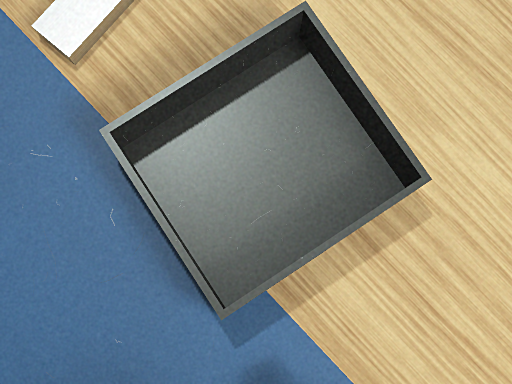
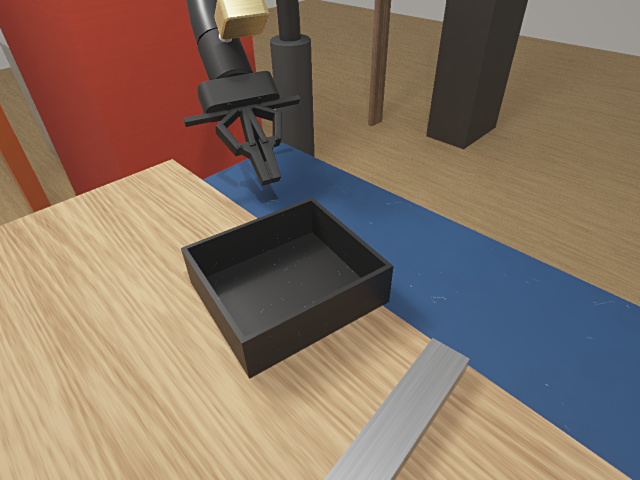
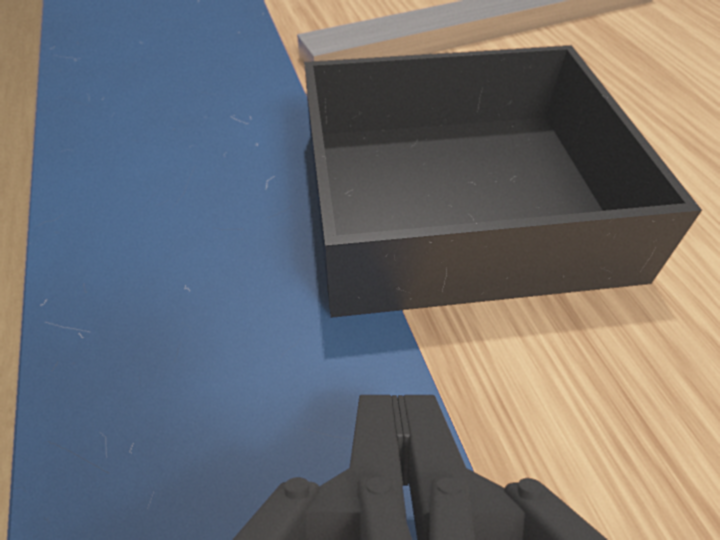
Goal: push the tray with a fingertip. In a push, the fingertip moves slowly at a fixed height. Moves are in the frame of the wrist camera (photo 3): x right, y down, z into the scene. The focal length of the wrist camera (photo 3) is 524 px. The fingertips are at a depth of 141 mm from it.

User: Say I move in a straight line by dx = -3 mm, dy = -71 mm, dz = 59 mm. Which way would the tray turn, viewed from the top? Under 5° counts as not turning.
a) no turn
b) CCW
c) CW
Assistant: c
